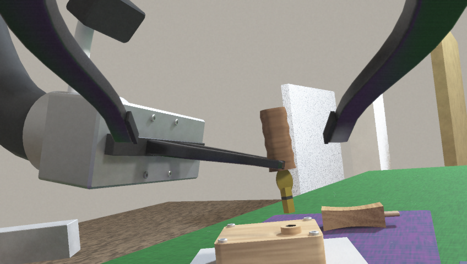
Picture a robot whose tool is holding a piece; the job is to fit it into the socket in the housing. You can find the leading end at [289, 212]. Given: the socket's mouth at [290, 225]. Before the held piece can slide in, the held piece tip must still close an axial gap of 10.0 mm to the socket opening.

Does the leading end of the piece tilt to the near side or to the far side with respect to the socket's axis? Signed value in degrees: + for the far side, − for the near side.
0
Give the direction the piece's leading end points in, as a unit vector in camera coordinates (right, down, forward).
[0.16, 0.99, -0.05]
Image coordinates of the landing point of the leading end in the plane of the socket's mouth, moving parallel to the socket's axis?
[291, 227]
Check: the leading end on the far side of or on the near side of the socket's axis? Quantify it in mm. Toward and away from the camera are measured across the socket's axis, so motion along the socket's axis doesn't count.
Hard to tell from this view: somewhere between 14.0 mm to the near side and 1.0 mm to the far side. I'd look again from closer, or from another side.
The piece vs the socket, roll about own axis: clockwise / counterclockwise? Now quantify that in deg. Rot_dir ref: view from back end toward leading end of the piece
Hard to tell from this view: somewhere between 4° counterclockwise and 45° counterclockwise. I'd look again from closer, or from another side.
